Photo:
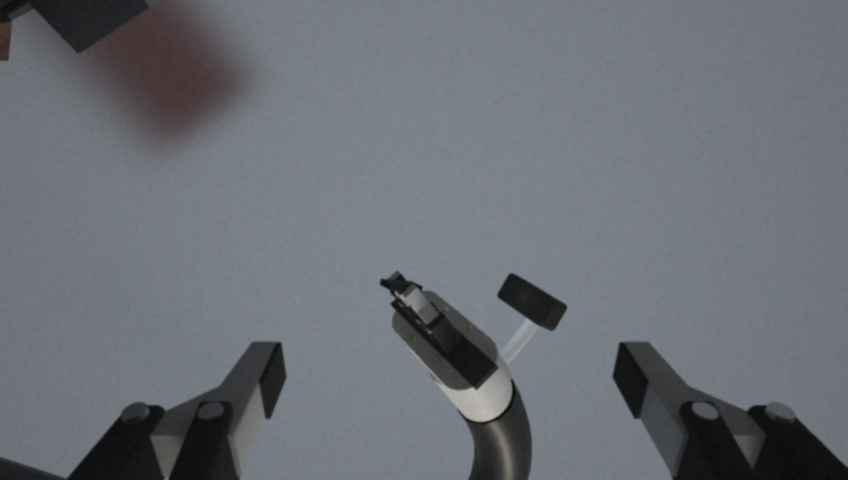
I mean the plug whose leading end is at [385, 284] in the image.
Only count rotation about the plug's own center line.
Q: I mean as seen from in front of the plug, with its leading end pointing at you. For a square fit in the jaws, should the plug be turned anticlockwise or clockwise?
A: Clockwise

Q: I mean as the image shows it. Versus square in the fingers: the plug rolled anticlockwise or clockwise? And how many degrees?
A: Anticlockwise, 10.3°

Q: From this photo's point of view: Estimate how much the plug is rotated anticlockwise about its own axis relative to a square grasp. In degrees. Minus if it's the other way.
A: +10.3
